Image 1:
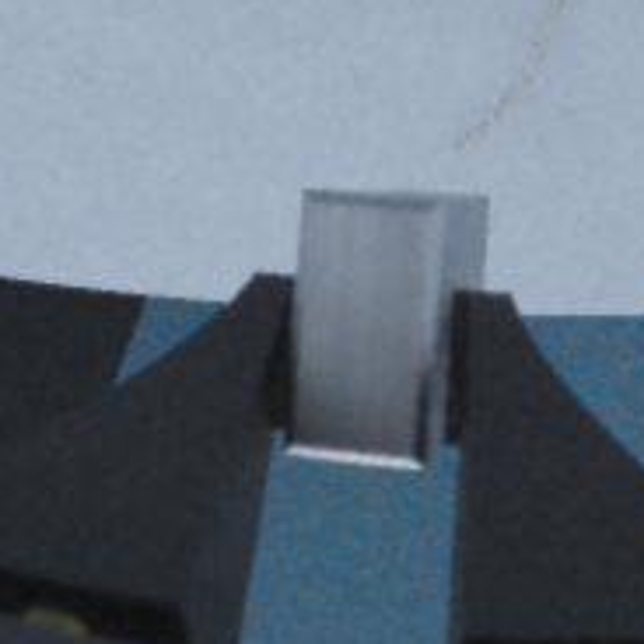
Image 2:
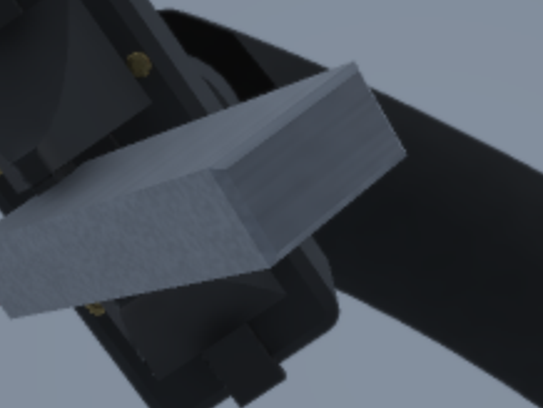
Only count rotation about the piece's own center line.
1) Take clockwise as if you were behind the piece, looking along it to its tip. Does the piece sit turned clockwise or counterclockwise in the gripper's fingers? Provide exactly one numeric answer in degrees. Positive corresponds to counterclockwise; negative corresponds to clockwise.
0.3

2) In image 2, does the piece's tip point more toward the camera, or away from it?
Toward

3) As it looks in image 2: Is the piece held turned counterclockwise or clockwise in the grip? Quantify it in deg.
Clockwise, 0.3°
